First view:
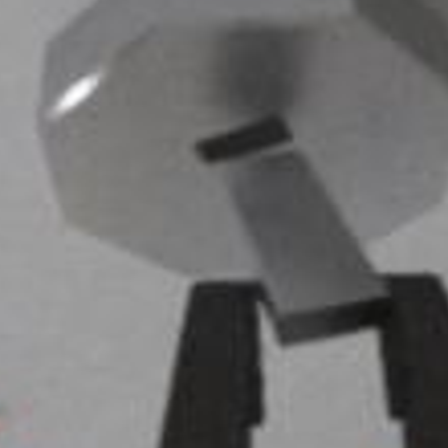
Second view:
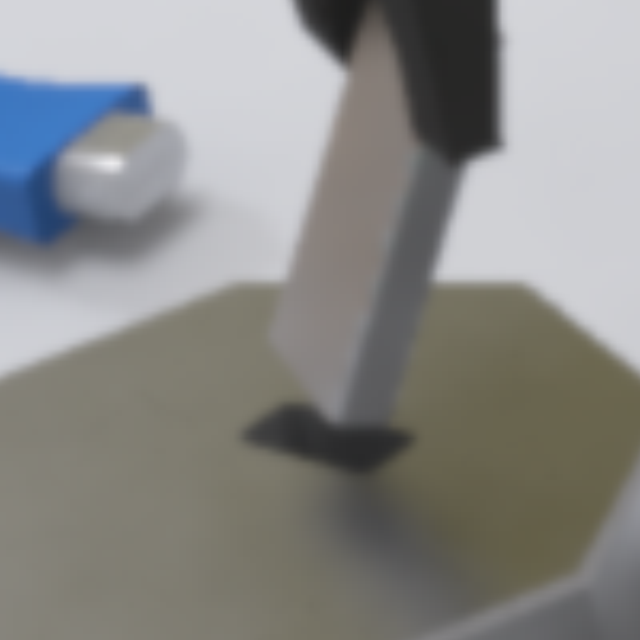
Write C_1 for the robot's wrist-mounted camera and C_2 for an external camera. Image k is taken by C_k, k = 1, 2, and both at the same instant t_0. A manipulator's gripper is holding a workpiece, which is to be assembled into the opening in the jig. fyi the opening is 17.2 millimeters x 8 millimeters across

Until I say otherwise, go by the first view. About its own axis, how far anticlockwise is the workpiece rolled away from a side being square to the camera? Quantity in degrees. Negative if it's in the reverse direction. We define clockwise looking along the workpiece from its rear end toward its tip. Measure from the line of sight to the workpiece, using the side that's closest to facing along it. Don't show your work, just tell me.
-21
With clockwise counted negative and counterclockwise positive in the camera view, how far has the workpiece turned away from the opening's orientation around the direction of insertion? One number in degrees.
-25°
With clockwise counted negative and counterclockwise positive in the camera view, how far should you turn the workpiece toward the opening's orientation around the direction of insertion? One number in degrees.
+25°
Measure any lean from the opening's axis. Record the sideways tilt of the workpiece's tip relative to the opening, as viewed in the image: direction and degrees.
Left, 12°
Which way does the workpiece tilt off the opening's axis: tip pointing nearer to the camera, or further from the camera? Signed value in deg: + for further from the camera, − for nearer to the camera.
22
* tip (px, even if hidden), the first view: (258,171)
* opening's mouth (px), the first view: (243,142)
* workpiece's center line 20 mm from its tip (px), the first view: (290,234)
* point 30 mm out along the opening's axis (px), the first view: (253,292)
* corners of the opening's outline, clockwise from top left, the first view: (188,143), (280,114), (297,140), (208,168)
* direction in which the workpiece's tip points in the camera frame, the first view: [-0.16, -0.36, 0.92]
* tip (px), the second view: (327,382)
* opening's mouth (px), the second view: (327,437)
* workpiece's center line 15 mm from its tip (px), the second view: (369,245)
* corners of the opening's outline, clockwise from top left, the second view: (231,439), (287,399), (423,435), (367,477)
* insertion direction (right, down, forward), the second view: [0.12, 0.87, 0.48]
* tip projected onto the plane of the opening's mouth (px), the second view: (341,444)
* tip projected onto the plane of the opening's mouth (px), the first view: (255,139)
